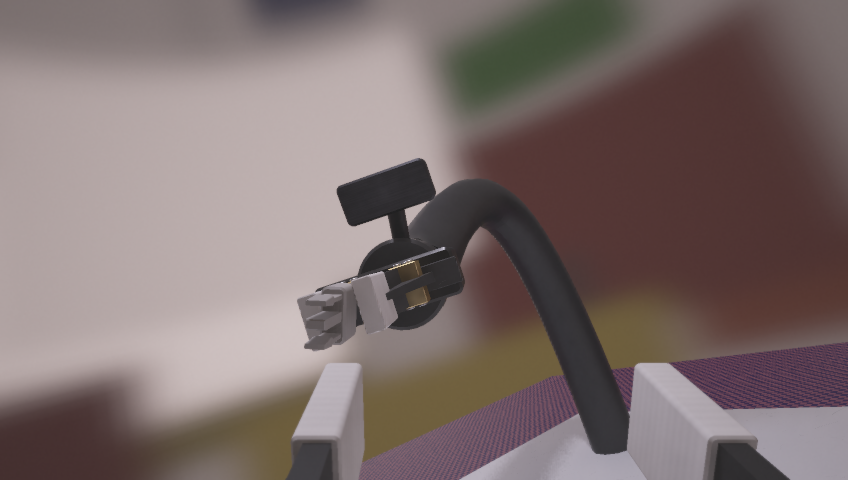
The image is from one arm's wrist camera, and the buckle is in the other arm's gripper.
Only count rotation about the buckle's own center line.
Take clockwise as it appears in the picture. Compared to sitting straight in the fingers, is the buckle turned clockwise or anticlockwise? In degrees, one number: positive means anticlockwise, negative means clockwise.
-20.1
